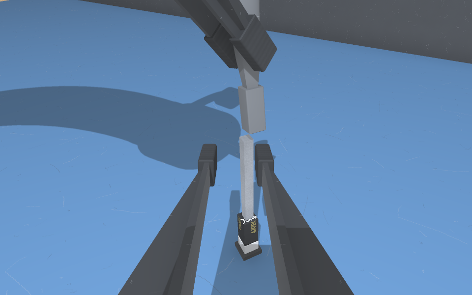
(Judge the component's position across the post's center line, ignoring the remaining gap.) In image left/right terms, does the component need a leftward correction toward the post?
Yes
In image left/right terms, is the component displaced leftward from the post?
No
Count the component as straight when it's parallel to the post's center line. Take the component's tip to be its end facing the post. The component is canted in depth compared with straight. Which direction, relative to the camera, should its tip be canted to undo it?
Away from the camera
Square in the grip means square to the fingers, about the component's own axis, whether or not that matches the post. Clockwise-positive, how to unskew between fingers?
-19°
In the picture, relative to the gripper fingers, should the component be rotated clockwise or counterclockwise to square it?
It should be rotated counterclockwise.
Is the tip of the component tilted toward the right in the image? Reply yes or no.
yes
